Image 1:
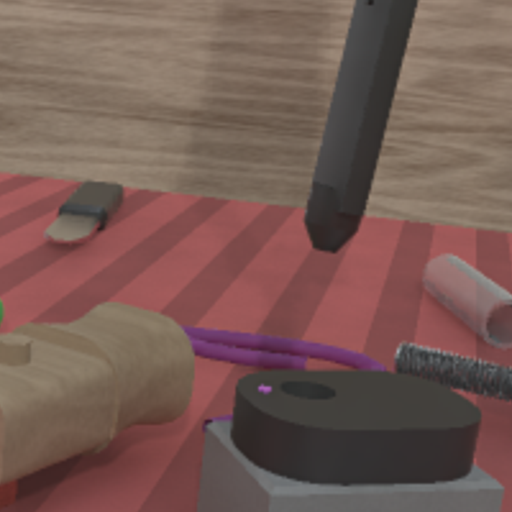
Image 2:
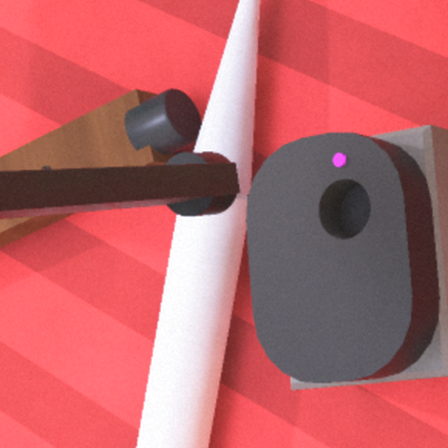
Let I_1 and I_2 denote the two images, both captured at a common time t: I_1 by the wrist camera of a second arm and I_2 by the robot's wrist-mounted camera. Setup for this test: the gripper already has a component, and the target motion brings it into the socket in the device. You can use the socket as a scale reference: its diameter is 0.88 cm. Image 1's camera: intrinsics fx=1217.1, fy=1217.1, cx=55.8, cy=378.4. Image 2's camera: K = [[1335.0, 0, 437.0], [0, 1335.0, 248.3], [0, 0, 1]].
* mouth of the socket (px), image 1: (307, 390)
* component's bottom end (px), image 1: (324, 250)
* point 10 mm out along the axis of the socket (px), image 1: (316, 328)
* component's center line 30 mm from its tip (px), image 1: (375, 42)
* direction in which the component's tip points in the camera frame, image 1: [-0.19, 0.95, 0.24]
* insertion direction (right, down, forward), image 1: [-0.07, 0.95, 0.32]
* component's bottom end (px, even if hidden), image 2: (227, 182)
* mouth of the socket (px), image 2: (344, 209)
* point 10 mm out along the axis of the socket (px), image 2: (307, 203)
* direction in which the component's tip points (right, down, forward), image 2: [0.40, -0.08, 0.92]
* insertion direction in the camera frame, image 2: [0.46, 0.05, 0.89]
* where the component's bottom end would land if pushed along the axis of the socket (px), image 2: (320, 197)
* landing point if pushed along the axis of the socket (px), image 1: (304, 398)
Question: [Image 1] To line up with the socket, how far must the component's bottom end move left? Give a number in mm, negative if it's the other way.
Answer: -0.4
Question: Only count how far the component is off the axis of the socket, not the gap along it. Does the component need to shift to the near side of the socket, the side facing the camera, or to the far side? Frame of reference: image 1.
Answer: far
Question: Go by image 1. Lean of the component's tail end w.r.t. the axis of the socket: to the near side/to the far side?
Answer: far side
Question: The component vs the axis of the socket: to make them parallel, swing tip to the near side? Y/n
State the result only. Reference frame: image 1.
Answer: no
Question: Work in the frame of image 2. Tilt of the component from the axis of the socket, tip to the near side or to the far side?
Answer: far side
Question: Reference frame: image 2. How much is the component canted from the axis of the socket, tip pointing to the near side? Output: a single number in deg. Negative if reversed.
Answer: -5
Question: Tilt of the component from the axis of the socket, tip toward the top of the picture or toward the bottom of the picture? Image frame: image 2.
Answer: up
